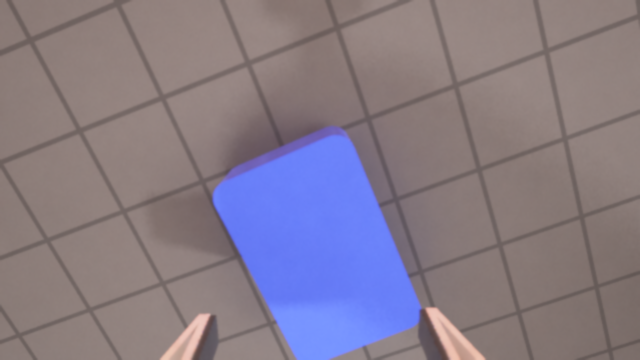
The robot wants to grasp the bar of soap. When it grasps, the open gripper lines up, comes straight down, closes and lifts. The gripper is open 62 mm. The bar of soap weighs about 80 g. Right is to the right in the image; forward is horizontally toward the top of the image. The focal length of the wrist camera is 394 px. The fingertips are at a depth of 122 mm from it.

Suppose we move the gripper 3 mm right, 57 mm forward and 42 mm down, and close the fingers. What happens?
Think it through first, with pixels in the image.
Open fingertips: (242, 127) and (408, 123)
Their height above the table: 7 mm
Way in: clear.
The fingers overlap it by 17 mm from their tips.
They meet a corner or a slope.
That's too steep for friction to hold.
Answer: It slips out as the fingers close.

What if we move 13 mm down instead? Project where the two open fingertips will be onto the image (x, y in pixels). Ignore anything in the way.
(226, 304) and (408, 299)
